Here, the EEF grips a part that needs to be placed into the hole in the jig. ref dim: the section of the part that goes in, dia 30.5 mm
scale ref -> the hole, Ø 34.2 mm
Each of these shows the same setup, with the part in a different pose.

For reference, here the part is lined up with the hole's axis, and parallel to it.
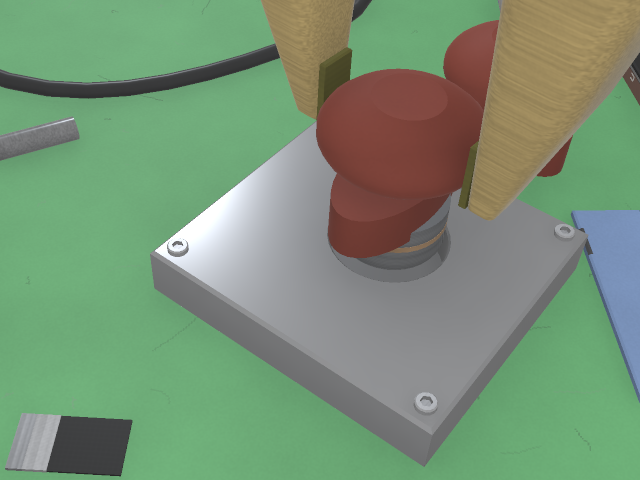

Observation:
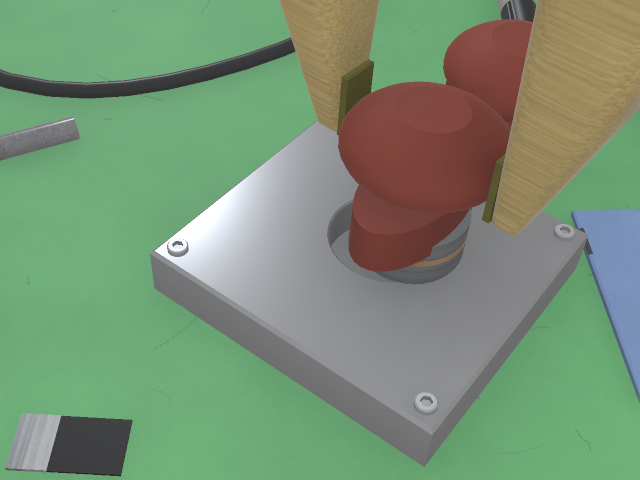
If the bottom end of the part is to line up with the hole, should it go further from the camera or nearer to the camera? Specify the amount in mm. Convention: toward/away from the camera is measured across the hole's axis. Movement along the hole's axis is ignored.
3.3 mm further
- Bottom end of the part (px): (408,246)
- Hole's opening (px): (388,235)
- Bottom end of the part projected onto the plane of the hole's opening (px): (407,247)

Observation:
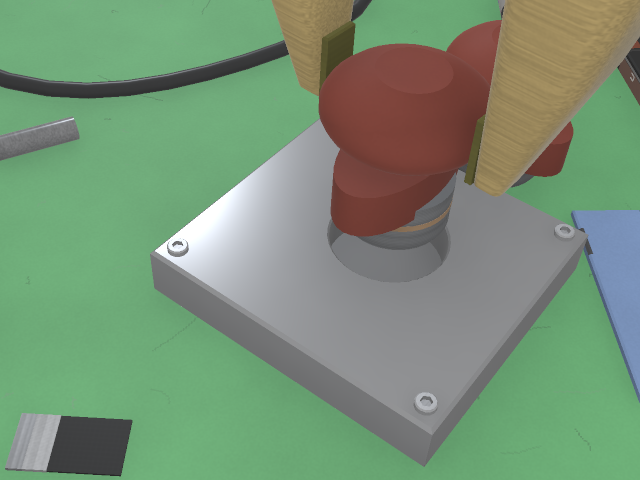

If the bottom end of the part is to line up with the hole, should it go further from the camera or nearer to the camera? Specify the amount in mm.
0.4 mm nearer
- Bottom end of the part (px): (393,212)
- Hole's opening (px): (388,235)
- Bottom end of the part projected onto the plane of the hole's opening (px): (389,234)

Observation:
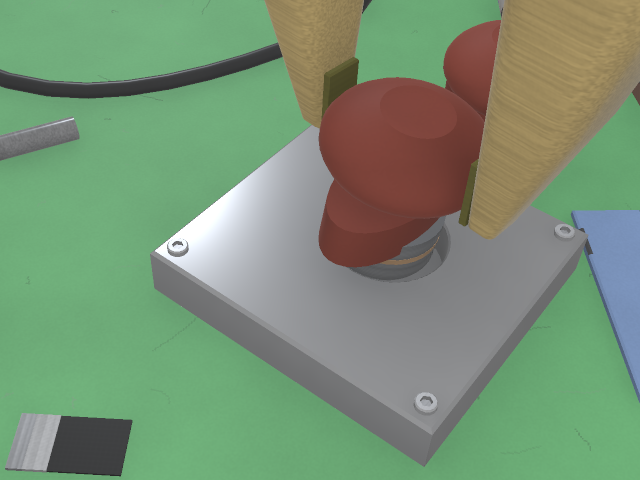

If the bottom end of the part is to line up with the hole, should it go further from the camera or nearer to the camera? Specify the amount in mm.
4.3 mm further
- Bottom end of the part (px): (379,239)
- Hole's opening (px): (388,235)
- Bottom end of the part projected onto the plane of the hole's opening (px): (378,245)

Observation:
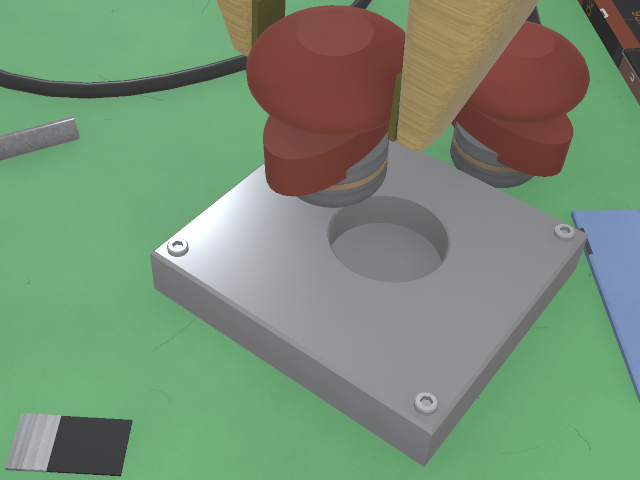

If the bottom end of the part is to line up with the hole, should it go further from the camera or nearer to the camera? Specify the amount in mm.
11.8 mm nearer
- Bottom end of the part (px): (333,170)
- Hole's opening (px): (388,235)
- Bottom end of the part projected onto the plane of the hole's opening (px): (330,200)
